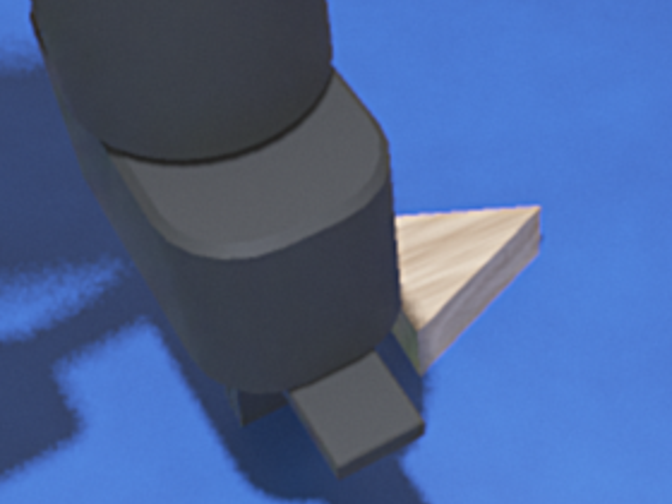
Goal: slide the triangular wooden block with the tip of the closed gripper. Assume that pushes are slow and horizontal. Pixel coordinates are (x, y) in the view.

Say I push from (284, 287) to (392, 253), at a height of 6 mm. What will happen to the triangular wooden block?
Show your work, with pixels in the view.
In the view, it goes mostly right.
The center of mass is at (436, 274). Projected to the push's height, it's at (437, 283).
The push's line passes above the center of mass.
Pushing right, above the center of mass, turns it clockwise.
Answer: It slides, and turns clockwise by about 35° (seen from above).
